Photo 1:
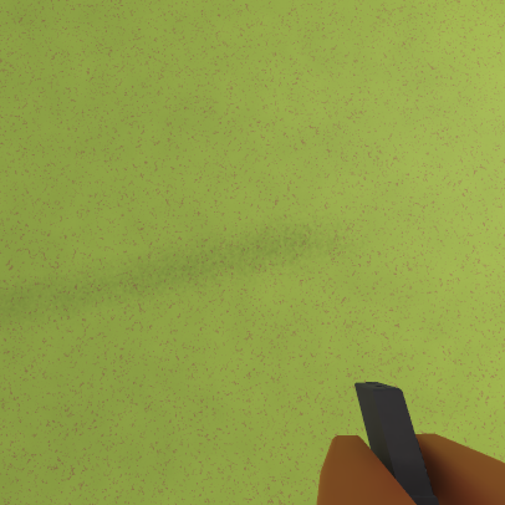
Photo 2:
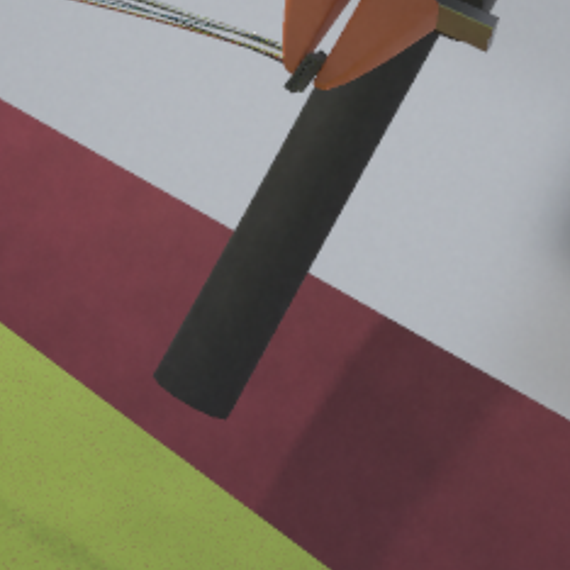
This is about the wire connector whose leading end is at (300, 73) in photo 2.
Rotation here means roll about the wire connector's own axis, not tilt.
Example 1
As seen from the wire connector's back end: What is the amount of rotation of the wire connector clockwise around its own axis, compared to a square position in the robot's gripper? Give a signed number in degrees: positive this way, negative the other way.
-15
